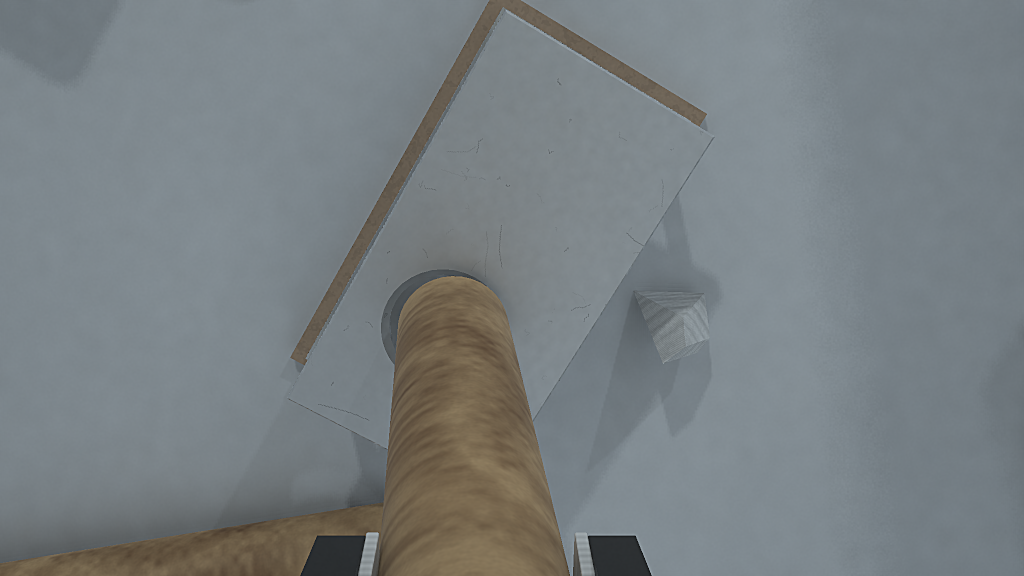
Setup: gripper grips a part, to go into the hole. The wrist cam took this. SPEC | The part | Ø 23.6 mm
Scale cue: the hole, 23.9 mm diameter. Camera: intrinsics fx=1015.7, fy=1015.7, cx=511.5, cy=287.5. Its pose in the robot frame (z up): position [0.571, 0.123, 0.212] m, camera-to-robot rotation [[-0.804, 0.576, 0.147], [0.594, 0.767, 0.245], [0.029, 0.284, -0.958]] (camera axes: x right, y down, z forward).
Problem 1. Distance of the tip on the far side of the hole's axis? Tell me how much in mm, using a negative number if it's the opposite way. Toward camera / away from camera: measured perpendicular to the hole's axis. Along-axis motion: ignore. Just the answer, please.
-1.4
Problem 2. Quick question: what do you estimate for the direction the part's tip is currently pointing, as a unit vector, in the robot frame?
[0.04, -0.03, -1.00]
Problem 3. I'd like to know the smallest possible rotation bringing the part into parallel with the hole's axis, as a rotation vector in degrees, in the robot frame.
[2, 2, 0]
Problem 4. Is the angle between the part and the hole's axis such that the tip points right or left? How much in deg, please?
Left, 3.0°
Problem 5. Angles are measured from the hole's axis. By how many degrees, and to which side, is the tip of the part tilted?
3.0° to the left
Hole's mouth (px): x=443, y=329
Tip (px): x=453, y=329
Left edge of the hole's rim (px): x=388, y=324
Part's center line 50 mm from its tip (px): x=461, y=427
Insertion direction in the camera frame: [-0.03, -0.28, 0.96]
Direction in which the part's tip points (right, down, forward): [-0.08, -0.29, 0.95]
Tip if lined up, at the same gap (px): x=443, y=334
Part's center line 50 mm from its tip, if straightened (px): x=445, y=426
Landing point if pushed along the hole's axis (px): x=453, y=324
